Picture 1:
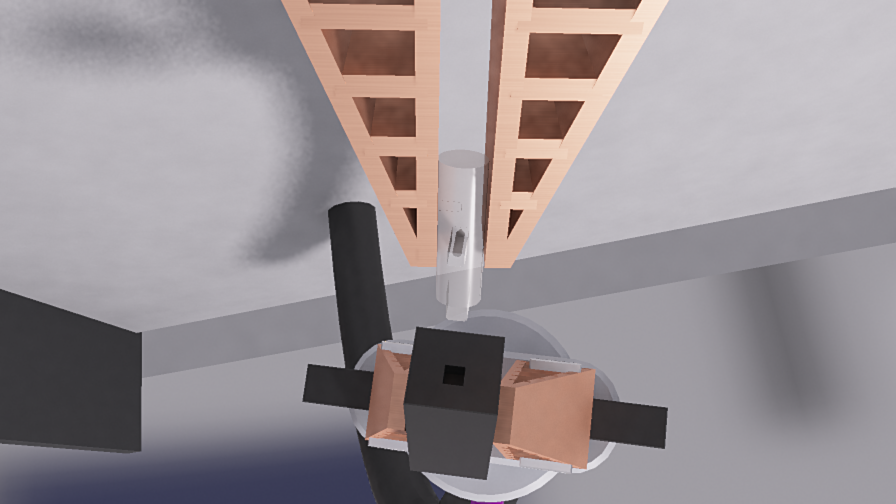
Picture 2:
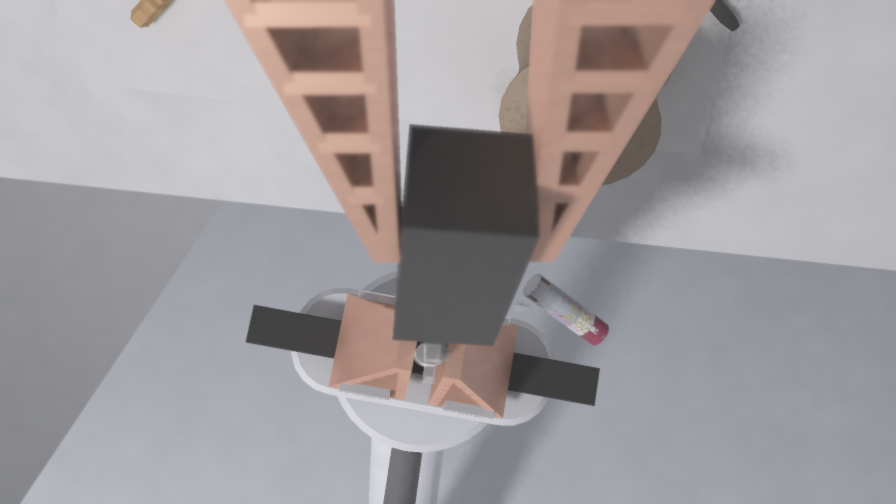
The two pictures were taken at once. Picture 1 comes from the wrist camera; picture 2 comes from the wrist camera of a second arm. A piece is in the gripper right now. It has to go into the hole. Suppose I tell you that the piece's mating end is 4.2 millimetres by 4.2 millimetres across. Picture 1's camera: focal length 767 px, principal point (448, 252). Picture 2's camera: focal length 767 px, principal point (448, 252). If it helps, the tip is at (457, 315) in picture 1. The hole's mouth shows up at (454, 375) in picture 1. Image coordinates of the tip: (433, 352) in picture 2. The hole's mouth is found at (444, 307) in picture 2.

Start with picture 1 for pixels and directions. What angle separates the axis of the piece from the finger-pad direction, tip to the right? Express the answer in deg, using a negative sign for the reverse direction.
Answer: 0
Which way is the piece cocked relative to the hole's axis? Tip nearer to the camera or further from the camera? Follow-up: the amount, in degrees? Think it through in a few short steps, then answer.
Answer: If it were straight, the piece would be seen about 29° from end-on
It's seen about 47° from end-on
Its tail end leans 47 - 29 = 18° further from the camera, so its tip points nearer to the camera
Answer: 18° nearer
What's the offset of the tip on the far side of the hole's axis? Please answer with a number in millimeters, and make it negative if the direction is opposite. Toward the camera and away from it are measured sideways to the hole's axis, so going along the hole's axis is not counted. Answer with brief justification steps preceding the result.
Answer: Picture 1: tip at (457, 315), hole at (454, 375)
Picture 2: tip at (433, 352), hole at (444, 307)
Let g be the gap along the axis, d the offset away from picture 1's camera, and s the offset to the right in picture 1
s ≈ 0.2 mm
In picture 1 it looks 11.8 mm out along the axis: 0.41 g + 0.91 d = 11.8
In picture 2 it looks 11.6 mm out along the axis: 0.41 g - 0.91 d + 0.09 s = 11.6
Solving: g = 28.5 mm, d = 0.1 mm
Answer: 0.1
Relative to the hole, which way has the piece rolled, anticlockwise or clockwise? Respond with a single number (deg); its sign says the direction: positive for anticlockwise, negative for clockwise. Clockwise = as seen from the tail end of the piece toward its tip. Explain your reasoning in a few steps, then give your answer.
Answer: Across its tip, its midline runs from (449, 314) to (465, 315)
Matched to the hole, that would run from (449, 314) to (465, 315)
So it's rolled about 0°
Answer: 0
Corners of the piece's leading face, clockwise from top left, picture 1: (450, 308), (466, 310), (464, 321), (448, 319)
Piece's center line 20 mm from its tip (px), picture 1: (460, 235)
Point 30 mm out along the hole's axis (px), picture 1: (456, 312)
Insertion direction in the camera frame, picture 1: [-0.01, 0.55, 0.84]
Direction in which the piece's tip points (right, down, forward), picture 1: [-0.02, 0.78, 0.62]
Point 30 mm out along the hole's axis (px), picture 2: (433, 354)
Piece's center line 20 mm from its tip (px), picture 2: (430, 354)
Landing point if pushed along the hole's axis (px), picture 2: (443, 306)
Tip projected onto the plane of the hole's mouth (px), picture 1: (455, 374)
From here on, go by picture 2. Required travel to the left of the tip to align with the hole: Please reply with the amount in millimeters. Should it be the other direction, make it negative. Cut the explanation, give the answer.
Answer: -0.2
